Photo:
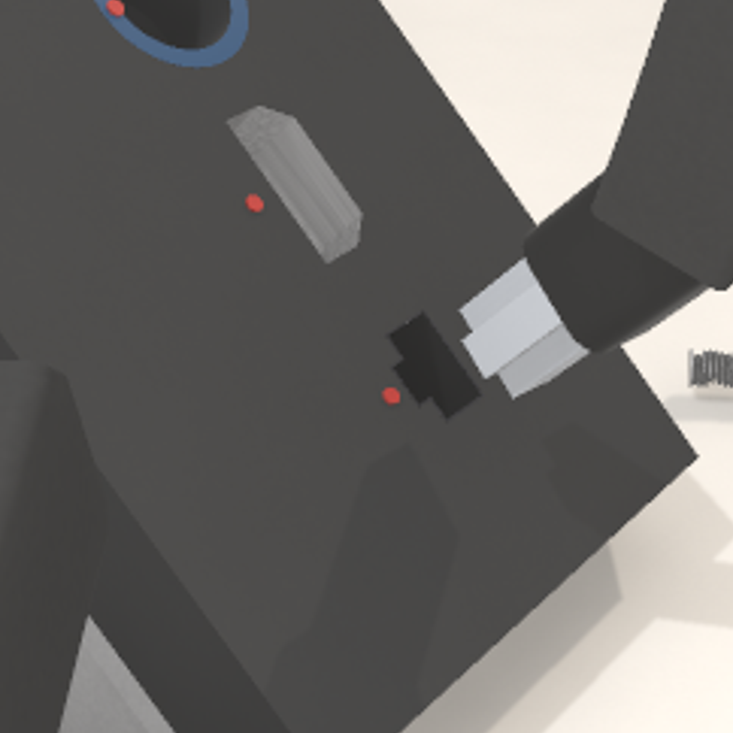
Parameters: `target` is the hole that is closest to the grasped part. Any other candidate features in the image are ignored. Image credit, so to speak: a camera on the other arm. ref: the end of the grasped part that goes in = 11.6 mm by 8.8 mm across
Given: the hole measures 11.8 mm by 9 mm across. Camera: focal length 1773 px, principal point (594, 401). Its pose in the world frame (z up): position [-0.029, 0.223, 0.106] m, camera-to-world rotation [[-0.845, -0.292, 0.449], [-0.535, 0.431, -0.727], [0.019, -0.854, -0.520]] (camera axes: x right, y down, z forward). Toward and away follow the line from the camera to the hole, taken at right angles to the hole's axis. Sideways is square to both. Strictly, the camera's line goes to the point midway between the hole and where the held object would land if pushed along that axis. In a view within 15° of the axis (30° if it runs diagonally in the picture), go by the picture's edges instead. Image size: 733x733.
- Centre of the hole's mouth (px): (435, 365)
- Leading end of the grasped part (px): (503, 346)
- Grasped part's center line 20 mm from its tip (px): (615, 262)
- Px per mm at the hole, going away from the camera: 6.3
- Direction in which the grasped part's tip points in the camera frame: [-0.62, 0.42, 0.66]
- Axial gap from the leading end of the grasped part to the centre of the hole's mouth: 10.5 mm
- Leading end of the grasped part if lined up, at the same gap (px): (487, 328)
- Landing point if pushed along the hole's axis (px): (451, 382)
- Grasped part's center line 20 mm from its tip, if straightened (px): (615, 269)
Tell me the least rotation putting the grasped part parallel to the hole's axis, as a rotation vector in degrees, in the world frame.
[-1, -2, -1]
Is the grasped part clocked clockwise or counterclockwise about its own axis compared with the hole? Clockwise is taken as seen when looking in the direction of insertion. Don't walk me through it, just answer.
Clockwise
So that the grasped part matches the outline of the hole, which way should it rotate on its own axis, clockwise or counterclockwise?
Counterclockwise
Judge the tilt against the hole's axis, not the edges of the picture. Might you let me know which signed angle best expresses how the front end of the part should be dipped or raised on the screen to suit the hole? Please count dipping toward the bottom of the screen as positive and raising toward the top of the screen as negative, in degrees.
-2°
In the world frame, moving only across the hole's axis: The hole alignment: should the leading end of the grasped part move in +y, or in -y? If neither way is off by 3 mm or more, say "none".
none
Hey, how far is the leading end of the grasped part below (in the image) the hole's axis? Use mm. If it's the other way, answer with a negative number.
2.7
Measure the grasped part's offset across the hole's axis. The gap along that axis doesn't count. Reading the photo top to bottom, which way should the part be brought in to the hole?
Toward the top
